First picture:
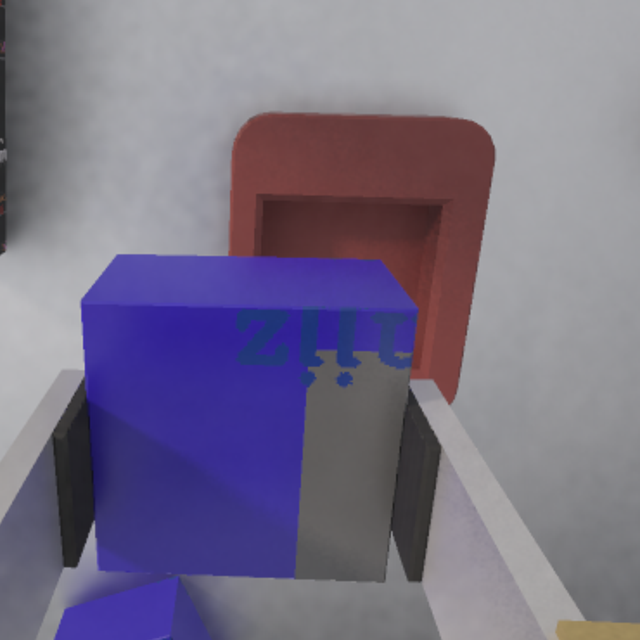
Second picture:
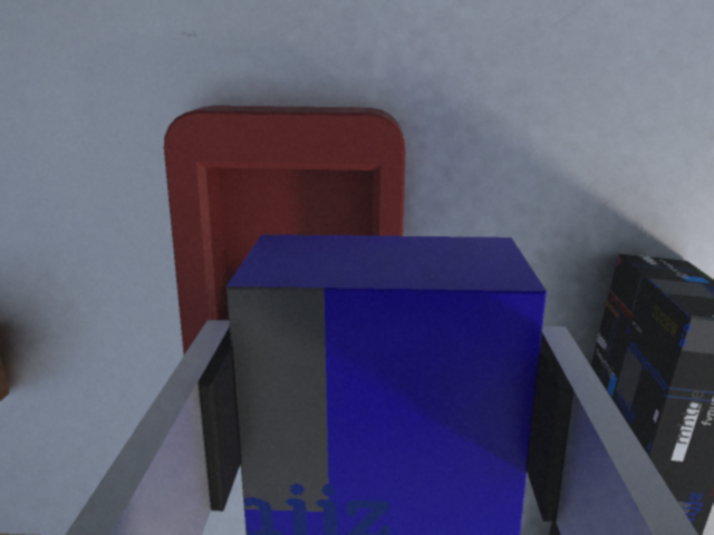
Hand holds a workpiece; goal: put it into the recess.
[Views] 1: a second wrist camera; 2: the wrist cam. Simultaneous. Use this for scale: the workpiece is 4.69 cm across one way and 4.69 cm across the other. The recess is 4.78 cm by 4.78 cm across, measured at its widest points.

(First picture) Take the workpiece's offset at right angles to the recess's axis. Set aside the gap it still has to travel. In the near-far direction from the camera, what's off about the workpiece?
It's too near the camera.

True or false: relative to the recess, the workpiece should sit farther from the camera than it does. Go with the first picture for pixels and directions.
True

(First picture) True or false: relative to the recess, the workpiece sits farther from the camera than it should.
False

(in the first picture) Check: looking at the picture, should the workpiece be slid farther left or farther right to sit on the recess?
Farther right

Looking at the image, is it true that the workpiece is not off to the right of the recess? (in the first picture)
Yes
